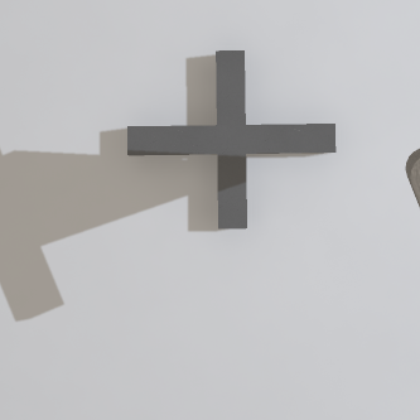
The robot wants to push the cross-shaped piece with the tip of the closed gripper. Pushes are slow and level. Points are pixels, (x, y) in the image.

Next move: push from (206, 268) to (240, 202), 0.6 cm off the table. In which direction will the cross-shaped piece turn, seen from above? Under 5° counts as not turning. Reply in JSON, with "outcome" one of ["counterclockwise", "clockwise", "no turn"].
{"outcome": "counterclockwise"}
